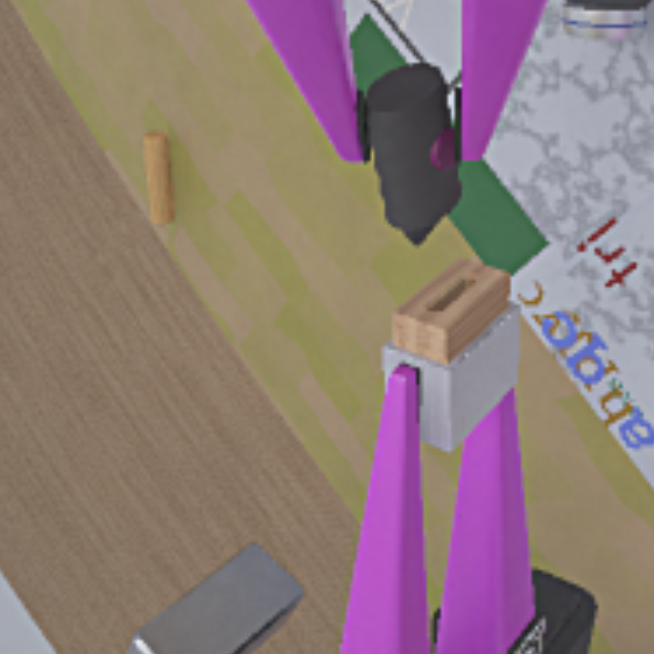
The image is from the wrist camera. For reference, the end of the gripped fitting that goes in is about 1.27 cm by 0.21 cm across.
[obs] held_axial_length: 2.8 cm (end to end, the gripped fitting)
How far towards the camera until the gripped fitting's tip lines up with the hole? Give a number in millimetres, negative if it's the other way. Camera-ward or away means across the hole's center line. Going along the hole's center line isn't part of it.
-1.1

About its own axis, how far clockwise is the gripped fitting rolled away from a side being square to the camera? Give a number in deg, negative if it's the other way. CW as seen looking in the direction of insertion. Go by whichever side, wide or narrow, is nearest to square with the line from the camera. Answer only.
35.2

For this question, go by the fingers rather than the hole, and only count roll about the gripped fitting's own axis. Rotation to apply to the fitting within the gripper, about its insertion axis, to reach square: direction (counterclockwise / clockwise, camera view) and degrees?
counterclockwise, 28.3°

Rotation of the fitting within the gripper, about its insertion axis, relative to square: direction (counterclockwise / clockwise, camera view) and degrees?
clockwise, 28.3°

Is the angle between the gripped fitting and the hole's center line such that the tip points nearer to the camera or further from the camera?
Further

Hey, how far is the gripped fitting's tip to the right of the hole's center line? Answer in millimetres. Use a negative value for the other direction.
-4.0
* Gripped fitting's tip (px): [428, 228]
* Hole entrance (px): [453, 291]
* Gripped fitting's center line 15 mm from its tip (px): [415, 155]
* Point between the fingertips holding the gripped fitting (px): [412, 152]
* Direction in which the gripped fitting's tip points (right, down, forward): [0.12, 0.75, 0.65]
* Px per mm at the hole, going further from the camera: 3.1
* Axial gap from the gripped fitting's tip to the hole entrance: 13.2 mm
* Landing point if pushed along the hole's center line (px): [430, 295]
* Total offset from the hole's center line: 4.1 mm
